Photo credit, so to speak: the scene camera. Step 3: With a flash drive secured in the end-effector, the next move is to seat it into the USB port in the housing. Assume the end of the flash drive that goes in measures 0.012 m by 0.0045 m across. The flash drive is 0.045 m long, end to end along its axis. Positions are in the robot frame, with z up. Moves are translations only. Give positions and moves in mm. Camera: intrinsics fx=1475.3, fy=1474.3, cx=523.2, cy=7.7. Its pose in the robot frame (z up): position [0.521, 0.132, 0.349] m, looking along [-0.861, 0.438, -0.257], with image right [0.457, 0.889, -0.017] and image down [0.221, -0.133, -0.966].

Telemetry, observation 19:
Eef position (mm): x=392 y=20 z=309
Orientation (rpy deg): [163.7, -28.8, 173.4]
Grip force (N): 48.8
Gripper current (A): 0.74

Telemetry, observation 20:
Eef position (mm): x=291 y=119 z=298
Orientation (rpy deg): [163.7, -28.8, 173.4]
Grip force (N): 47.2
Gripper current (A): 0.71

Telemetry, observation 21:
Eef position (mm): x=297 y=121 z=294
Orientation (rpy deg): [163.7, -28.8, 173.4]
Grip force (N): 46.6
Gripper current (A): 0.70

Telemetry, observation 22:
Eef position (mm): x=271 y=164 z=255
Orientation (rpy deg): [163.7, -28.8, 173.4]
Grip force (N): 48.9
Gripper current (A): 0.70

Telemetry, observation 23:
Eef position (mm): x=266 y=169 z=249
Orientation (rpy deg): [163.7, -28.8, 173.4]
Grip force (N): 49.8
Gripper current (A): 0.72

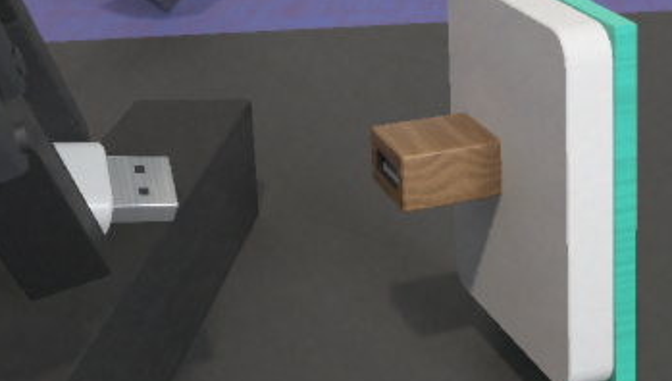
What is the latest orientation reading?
[163.7, -28.8, 173.4]
